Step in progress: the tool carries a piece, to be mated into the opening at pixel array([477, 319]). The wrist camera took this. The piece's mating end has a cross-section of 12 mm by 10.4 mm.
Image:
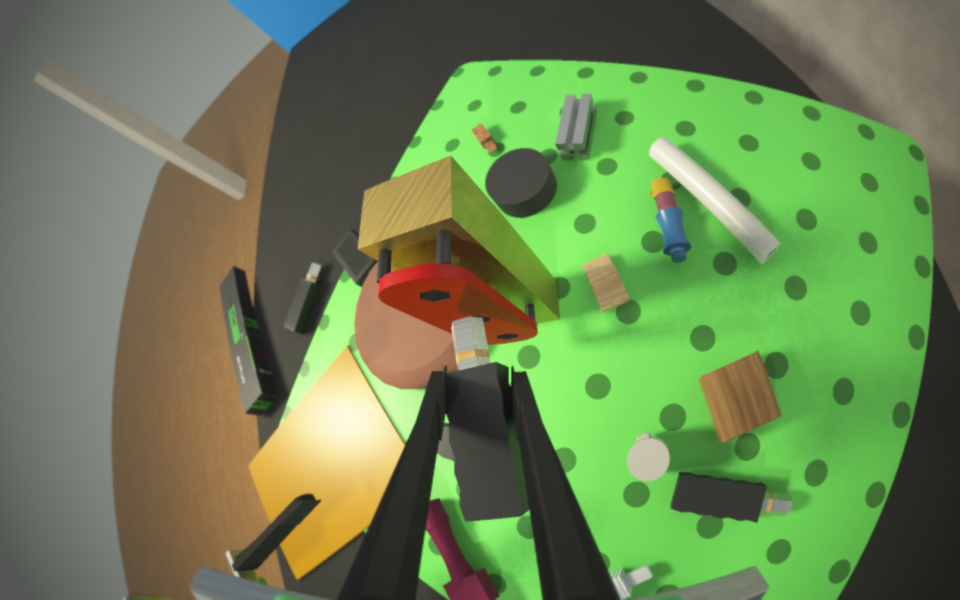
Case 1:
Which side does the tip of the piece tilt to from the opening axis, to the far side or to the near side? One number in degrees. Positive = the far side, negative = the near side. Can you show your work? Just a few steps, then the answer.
If it were straight, the piece would be seen about 73° from end-on
It's seen about 72° from end-on
Its back end leans 73 - 72 = 1° to the near side, so its tip points to the far side
=> 1
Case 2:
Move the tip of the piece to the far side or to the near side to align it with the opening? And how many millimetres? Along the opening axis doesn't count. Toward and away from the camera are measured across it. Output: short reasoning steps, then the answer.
Tip at [466, 322], opening at [477, 319]
Gap along the axis ≈ 10.9 mm
Pushed straight in, it lands at [465, 292]
Its miss has a component of 27.5 px to the near side
Scale that way ≈ 0.83 px/mm
Offset = 27.5 / 0.83 = 33.1 mm
=> far side, 33.1 mm
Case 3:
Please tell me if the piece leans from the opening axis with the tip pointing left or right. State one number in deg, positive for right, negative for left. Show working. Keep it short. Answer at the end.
Tip at [466, 322]
50 mm back along its center line: [490, 467]
If it were straight, that would be at [472, 469]
The difference has a component of 18.4 px right
At about 3.11 px/mm, that's 18.4 / 3.11 = 5.9 mm
Its back end leans asin(5.9 / 50) = 7° that way, so its tip points left
=> -7
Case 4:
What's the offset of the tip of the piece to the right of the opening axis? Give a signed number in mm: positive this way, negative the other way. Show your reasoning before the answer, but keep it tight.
Tip at [466, 322], opening at [477, 319]
Gap along the axis ≈ 10.9 mm
Pushed straight in, it lands at [465, 292]
Its miss has a component of 10.6 px left
Scale that way ≈ 2.53 px/mm
Offset = 10.6 / 2.53 = 4.2 mm
=> -4.2
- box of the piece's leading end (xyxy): [452, 316, 481, 327]
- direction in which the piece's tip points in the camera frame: [-0.16, -0.92, 0.36]
